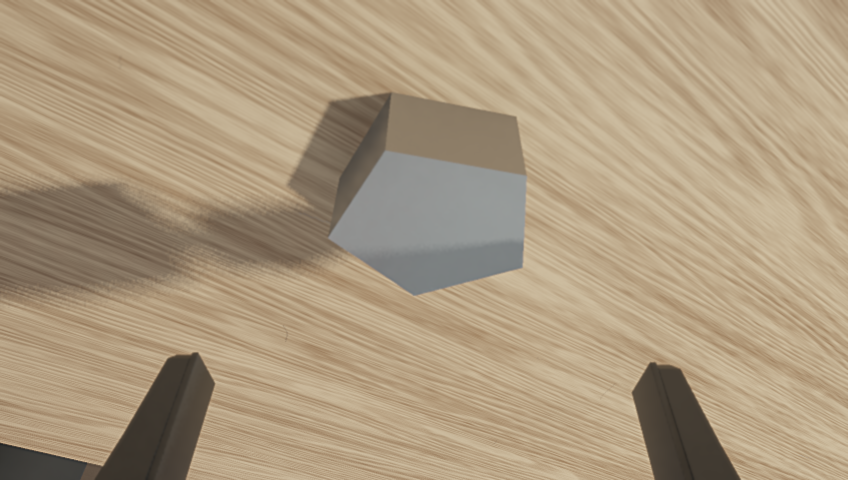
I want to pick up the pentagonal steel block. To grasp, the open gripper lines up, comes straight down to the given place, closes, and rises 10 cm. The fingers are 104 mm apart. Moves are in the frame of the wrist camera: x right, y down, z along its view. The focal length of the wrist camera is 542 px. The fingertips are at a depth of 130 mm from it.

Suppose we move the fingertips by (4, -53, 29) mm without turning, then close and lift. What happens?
It's held firmly, and lifts cleanly.

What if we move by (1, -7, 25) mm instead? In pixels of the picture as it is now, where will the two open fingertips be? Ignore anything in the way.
(245, 322) and (607, 330)

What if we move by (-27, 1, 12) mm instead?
(122, 359) and (518, 367)

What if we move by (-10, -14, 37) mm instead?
(222, 294) and (558, 301)

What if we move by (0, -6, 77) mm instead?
(288, 305) and (559, 311)

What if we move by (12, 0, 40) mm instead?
(297, 337) and (627, 344)

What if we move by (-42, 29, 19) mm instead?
(83, 455) and (459, 463)
